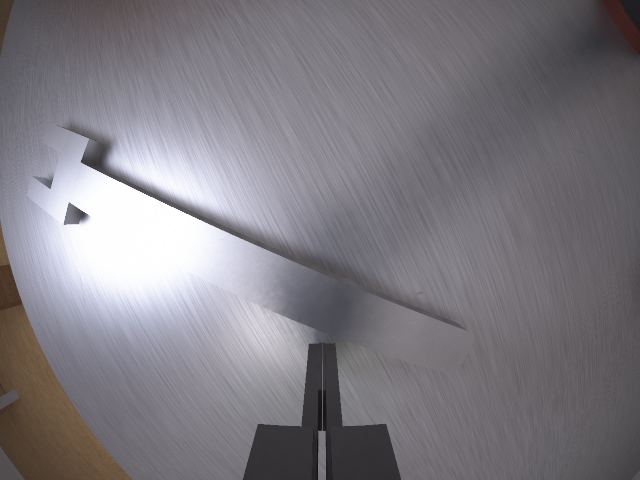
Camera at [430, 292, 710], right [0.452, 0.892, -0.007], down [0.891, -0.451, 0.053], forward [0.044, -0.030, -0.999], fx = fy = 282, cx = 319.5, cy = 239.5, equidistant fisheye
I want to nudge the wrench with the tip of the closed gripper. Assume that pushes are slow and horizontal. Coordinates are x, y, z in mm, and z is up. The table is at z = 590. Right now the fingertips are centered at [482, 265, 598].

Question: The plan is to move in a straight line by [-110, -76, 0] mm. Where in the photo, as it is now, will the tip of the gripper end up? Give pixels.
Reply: [93, 218]

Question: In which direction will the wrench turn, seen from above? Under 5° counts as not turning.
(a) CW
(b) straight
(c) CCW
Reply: b
